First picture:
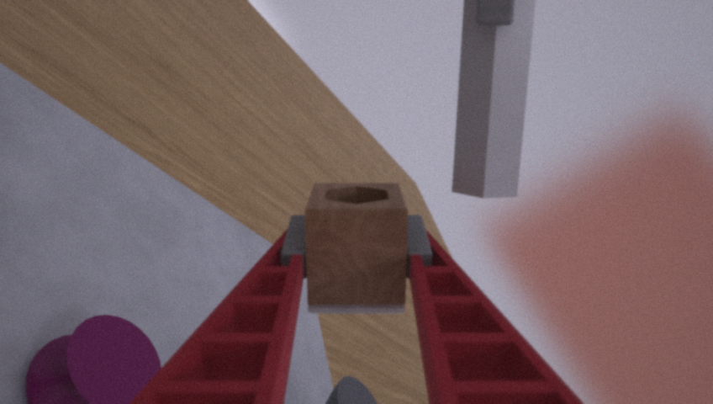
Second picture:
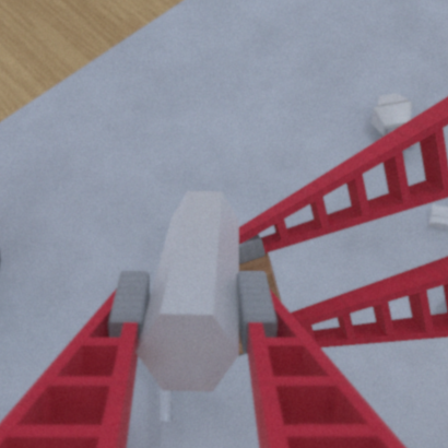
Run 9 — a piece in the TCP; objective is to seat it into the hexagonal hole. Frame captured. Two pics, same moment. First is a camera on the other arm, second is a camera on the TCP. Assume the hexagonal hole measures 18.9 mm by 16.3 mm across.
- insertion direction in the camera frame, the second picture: [0.01, -0.39, 0.92]
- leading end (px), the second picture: (204,219)
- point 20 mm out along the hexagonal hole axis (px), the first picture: (356,116)
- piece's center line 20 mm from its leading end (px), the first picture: (490,112)
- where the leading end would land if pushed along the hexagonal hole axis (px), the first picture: (484,194)
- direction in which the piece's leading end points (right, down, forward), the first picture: [-0.02, 0.97, 0.23]
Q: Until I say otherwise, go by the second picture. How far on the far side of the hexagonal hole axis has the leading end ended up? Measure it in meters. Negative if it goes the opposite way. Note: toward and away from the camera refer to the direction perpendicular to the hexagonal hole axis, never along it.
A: -0.0323
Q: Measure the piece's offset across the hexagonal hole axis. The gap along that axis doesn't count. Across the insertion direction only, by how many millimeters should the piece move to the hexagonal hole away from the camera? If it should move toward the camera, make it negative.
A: +32.3 mm
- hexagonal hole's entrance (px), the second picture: (237,319)
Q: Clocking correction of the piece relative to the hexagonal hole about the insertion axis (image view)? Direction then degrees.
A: CCW 16 deg
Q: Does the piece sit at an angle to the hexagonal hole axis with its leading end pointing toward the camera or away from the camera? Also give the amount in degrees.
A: 1° away
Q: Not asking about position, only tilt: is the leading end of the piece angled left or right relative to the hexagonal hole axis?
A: right
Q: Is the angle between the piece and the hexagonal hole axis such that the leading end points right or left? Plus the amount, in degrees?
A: 2° right
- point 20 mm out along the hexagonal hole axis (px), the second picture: (240,357)
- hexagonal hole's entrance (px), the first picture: (356,194)
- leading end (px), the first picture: (484,190)
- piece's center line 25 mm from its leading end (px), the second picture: (199,256)
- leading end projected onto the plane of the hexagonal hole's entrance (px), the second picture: (204,218)
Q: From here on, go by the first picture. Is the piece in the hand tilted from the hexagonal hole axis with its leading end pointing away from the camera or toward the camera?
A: toward
